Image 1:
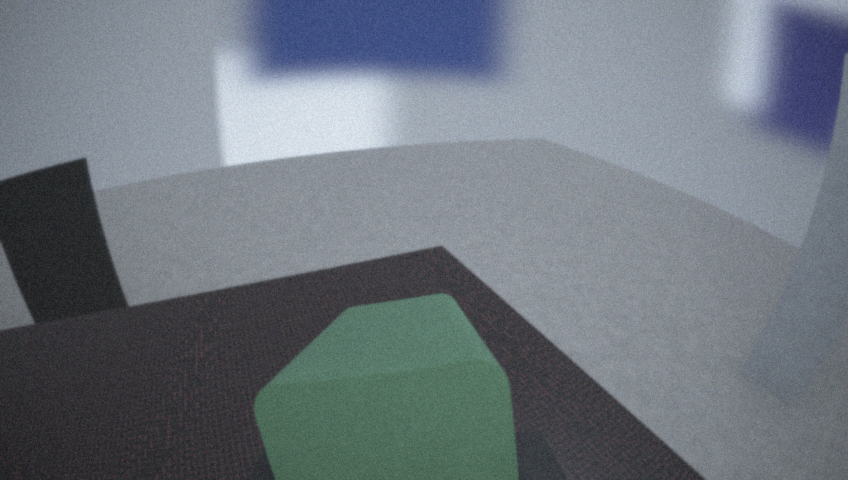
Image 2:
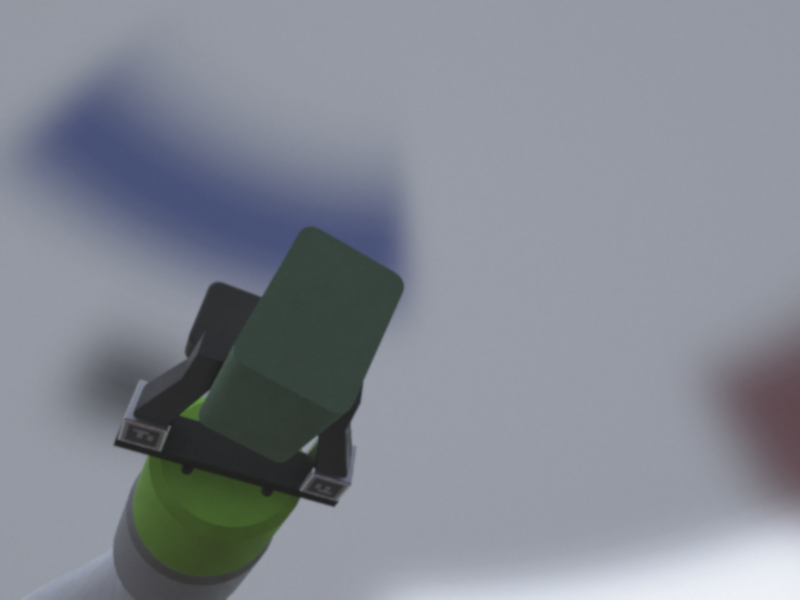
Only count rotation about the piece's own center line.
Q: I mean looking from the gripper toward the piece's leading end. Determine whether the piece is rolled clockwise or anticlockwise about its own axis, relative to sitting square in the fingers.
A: Anticlockwise
